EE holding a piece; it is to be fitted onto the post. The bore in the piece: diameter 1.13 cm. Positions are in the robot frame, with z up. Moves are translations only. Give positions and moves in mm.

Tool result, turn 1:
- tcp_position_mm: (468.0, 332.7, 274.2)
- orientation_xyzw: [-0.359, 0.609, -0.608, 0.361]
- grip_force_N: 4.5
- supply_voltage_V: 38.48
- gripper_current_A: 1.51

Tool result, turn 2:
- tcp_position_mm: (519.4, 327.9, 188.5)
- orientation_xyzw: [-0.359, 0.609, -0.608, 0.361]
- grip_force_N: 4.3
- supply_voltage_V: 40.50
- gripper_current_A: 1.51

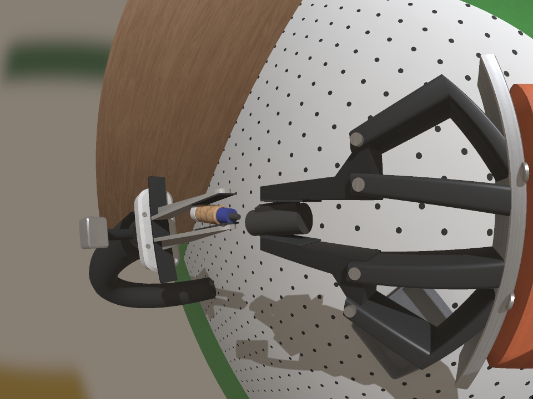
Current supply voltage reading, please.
40.50 V

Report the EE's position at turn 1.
(468.0, 332.7, 274.2)
